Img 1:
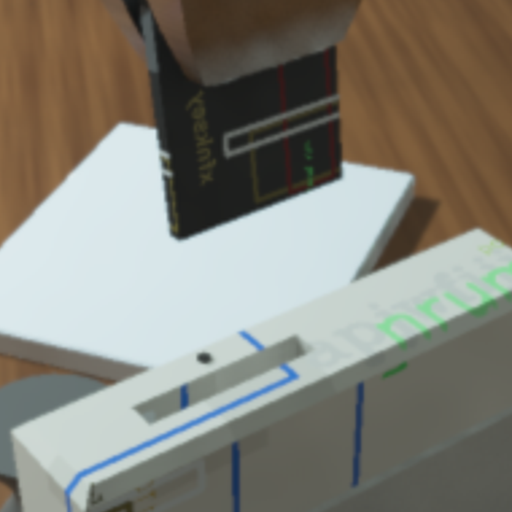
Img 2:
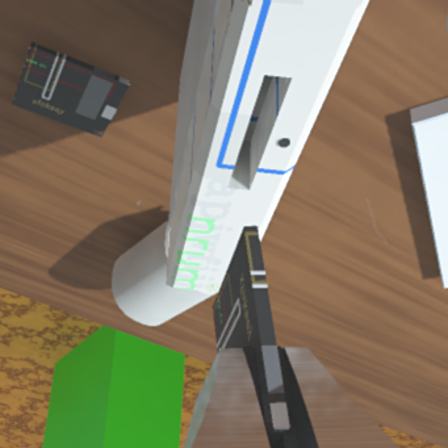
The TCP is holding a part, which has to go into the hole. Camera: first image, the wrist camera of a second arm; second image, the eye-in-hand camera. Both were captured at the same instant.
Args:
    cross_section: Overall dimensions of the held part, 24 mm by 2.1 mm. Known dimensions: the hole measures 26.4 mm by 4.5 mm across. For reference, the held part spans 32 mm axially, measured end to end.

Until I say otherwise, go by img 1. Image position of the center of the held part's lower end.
x=259, y=208
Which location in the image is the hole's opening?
x=225, y=377
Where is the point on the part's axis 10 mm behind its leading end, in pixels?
x=251, y=128
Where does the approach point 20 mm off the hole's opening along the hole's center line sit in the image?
x=222, y=247
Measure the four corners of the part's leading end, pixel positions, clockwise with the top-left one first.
x=169, y=237, x=332, y=175, x=343, y=179, x=179, y=243
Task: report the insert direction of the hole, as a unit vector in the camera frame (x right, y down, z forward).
[0.02, 0.78, 0.62]
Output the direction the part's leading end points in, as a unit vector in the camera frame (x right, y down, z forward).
[0.10, 0.85, 0.52]
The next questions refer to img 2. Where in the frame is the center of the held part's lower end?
x=232, y=269
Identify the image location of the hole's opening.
x=256, y=138
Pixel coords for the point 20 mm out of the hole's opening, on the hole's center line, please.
x=254, y=230
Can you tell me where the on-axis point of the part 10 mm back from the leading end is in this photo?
x=239, y=322
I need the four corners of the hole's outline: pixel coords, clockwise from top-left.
x=264, y=74, x=292, y=77, x=249, y=190, x=227, y=187
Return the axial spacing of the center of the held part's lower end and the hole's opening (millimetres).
25.7
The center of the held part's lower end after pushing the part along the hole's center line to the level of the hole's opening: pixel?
x=236, y=151
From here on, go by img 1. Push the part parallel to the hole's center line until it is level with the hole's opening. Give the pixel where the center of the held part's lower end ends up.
x=259, y=378
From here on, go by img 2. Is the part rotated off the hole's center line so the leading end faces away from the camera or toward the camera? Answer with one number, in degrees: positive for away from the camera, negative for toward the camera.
-2.1
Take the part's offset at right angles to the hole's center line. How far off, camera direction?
2.7 mm too far from the camera.
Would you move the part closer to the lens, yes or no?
Yes
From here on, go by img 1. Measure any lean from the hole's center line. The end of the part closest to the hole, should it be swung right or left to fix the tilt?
It should be swung left.
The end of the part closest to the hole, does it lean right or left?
It leans right.
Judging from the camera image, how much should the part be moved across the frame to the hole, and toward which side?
4.4 mm toward the left
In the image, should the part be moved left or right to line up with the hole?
Left
